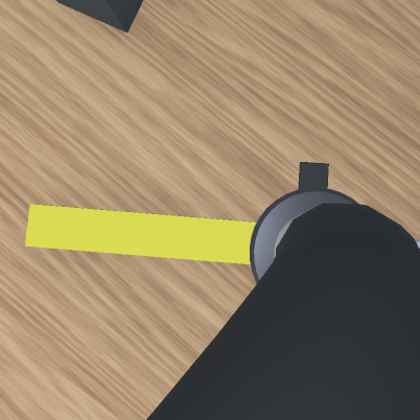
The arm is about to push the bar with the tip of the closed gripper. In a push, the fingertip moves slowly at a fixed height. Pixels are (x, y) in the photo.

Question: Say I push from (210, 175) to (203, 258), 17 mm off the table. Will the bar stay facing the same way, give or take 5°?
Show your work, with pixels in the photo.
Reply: In the photo, it goes mostly down.
The center of mass is at (153, 234).
The push's line passes right of the center of mass.
Pushing down, right of the center of mass, turns it clockwise.
Answer: No
